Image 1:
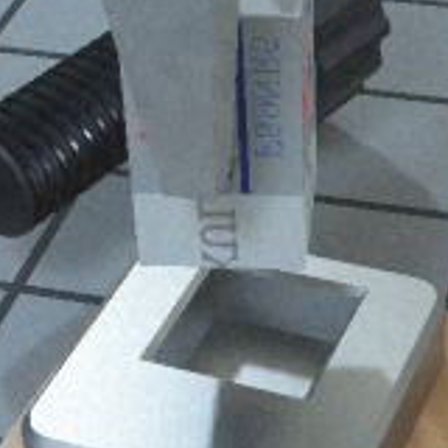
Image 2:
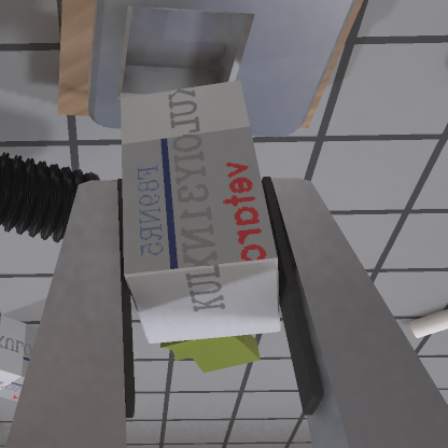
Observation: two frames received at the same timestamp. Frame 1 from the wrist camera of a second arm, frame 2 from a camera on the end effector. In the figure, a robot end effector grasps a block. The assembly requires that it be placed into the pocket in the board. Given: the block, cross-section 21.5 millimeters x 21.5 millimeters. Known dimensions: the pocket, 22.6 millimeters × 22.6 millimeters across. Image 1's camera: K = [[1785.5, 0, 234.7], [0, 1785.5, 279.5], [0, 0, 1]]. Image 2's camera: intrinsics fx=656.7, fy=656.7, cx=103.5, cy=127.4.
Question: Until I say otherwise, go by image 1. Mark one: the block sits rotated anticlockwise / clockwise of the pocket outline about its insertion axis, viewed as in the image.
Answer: anticlockwise
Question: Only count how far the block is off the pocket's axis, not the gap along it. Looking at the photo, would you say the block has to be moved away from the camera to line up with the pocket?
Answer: No
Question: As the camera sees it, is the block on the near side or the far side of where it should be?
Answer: the far side
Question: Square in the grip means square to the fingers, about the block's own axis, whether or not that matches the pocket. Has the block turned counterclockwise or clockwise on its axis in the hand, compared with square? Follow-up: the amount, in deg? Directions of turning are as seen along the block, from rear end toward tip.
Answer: 11° counterclockwise
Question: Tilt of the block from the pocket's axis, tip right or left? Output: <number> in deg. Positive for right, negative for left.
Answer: 0
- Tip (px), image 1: (230, 219)
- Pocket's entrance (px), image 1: (255, 323)
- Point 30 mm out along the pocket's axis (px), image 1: (246, 143)
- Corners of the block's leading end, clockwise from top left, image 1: (161, 172), (316, 175), (305, 271), (139, 266)
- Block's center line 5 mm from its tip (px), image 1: (229, 189)
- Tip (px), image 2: (186, 128)
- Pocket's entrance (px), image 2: (181, 59)
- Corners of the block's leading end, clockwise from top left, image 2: (120, 96), (240, 78), (246, 158), (140, 172)
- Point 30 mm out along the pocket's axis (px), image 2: (196, 170)
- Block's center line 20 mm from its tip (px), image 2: (196, 213)
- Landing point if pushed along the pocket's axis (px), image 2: (179, 69)
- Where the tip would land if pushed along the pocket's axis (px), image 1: (236, 319)
